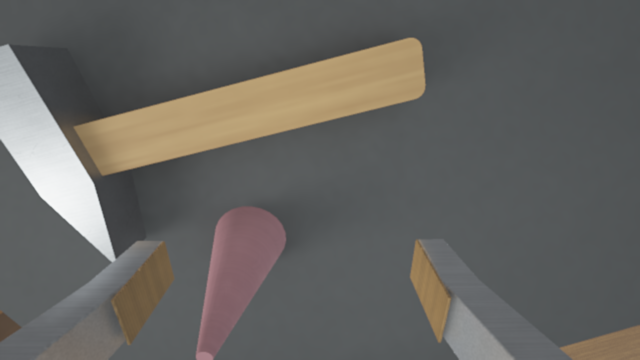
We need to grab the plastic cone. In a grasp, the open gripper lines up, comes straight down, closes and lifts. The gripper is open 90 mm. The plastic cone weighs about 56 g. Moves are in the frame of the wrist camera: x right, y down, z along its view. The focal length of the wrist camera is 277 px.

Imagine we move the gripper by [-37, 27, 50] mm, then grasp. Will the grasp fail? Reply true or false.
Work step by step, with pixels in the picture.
Open fingertips: [152, 282] and [316, 281]
Their height above the table: 44 mm
Way in: clear.
The fingers overlap it by 42 mm from their tips.
Width at the pads: 26 mm
Once gripped, the pads press on it about 15° from head-on.
Weight: about 56 g
Center of mass: [241, 260], 1 mm horizontally from the middle of where it's gripped
The pads can hold that.
Answer: false

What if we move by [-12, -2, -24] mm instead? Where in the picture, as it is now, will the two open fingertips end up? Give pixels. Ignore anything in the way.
[80, 279] and [397, 277]

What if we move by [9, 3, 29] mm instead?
[221, 248] and [410, 247]

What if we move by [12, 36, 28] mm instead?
[228, 318] and [418, 316]
